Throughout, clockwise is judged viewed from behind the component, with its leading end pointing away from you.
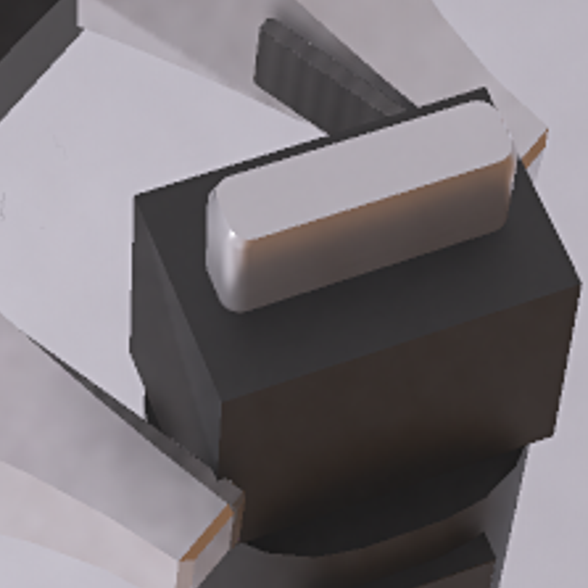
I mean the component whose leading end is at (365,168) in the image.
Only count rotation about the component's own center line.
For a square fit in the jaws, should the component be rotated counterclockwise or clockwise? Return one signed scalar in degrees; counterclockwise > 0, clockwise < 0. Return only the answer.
-32
